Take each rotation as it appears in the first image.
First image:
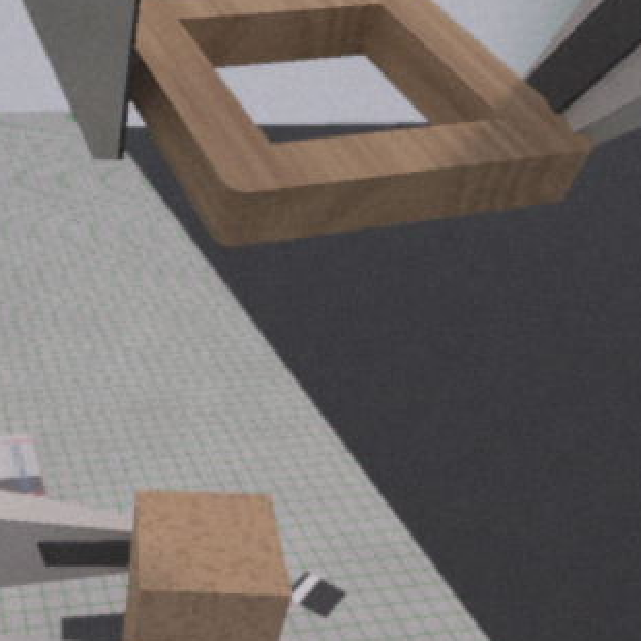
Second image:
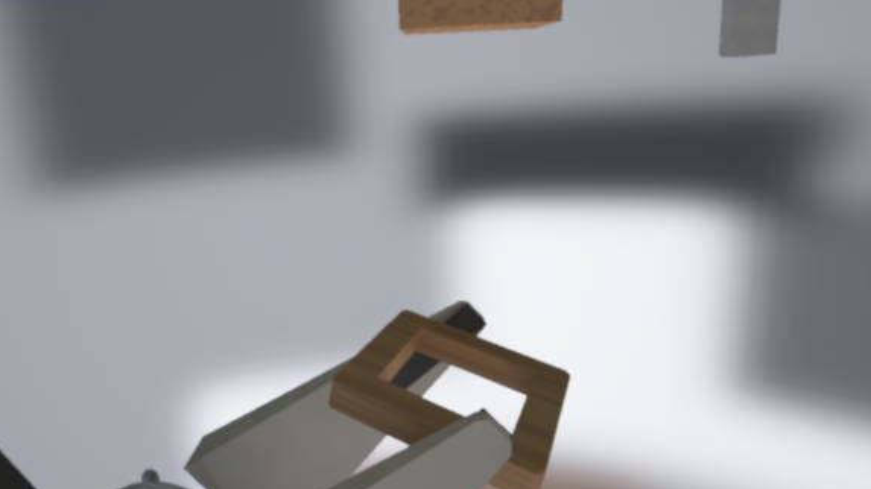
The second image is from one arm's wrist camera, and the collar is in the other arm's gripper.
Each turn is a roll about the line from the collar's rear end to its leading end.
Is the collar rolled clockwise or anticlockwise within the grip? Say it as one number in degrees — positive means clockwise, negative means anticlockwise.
-18
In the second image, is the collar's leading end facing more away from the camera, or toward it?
Toward
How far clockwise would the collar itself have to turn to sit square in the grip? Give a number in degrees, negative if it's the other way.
18
